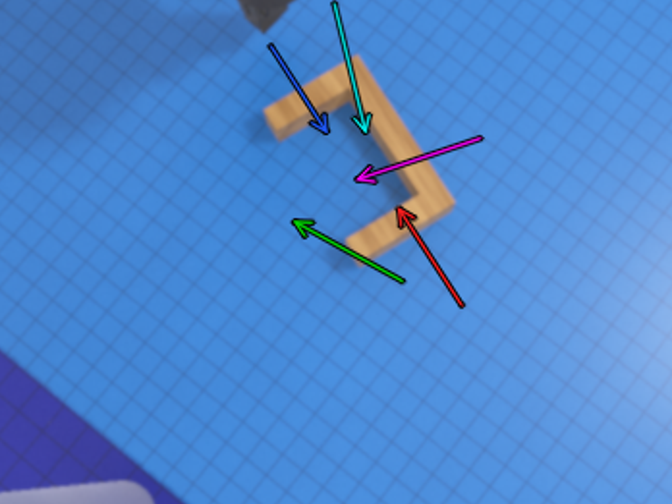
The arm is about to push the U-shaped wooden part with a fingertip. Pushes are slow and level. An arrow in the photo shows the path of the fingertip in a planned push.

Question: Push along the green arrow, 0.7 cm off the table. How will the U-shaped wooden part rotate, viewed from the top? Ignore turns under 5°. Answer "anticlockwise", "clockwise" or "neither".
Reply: clockwise

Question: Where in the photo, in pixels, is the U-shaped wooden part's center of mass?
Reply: (371, 153)

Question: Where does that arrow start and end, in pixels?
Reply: From (402, 281) to (295, 221)
